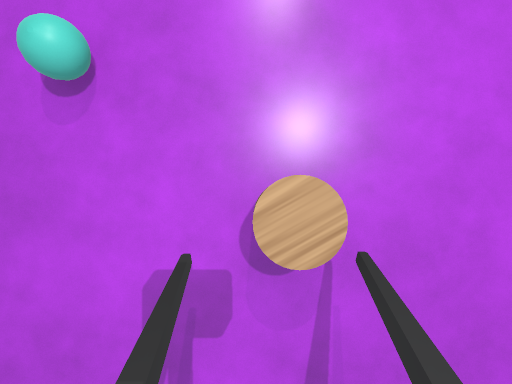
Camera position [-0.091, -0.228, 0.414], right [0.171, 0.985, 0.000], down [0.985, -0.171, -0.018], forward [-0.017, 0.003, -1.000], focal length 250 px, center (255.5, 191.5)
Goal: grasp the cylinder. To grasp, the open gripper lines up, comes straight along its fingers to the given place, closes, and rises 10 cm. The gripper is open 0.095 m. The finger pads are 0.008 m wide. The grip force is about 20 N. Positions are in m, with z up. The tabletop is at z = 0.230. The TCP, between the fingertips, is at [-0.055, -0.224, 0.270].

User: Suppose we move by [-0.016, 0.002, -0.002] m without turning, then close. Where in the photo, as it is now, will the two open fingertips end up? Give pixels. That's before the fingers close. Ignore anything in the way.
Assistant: [191, 229] and [353, 227]

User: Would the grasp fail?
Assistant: No.
